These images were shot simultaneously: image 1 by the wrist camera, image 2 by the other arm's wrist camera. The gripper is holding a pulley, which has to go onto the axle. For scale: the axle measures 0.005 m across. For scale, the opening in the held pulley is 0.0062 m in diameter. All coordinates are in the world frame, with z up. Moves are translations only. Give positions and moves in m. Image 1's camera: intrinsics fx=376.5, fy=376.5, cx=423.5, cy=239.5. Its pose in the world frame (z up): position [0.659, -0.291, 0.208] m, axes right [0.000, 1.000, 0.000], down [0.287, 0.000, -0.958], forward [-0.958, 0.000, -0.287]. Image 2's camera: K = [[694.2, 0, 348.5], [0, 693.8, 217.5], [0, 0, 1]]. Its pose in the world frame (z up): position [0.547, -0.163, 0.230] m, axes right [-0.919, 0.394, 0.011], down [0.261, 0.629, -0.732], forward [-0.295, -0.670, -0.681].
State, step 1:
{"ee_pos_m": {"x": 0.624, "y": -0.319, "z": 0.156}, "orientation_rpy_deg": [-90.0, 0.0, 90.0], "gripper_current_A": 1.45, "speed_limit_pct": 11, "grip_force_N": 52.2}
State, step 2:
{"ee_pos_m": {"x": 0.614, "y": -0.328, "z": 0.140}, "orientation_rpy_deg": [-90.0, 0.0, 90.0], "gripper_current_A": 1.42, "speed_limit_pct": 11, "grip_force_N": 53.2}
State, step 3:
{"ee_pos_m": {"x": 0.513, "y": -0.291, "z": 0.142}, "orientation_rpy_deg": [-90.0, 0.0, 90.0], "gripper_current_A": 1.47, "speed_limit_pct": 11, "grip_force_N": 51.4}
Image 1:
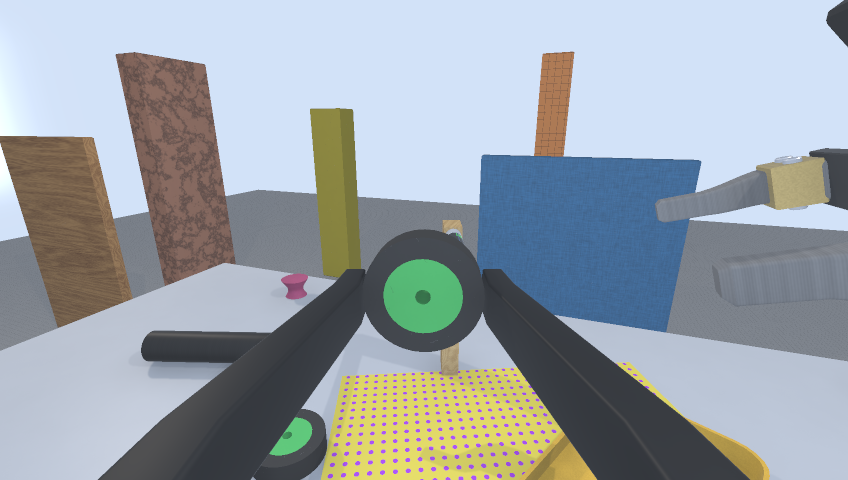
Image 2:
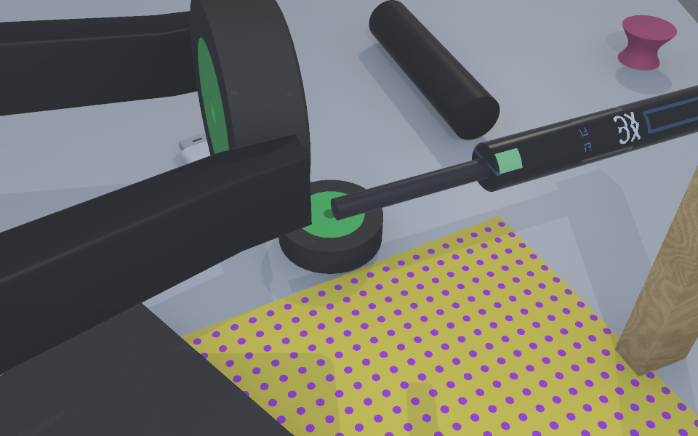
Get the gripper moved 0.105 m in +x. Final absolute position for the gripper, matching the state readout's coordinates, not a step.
{"x": 0.618, "y": -0.291, "z": 0.142}

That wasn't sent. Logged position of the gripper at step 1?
{"x": 0.624, "y": -0.319, "z": 0.156}

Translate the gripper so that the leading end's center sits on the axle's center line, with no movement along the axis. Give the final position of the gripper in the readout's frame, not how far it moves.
{"x": 0.513, "y": -0.269, "z": 0.126}
